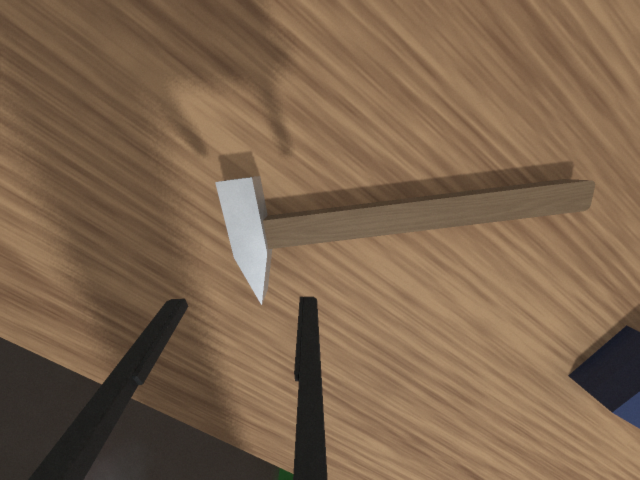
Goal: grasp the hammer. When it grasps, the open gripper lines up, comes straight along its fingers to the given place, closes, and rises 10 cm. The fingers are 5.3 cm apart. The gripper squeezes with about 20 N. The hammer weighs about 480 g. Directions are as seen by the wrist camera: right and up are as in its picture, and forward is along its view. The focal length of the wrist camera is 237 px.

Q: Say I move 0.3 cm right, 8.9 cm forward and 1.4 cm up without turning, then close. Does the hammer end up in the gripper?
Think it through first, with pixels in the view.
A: Open fingertips: (249, 258) and (311, 257)
Their height above the table: 0.9 cm
Way in: a finger hits the hammer at (243, 273).
Answer: No
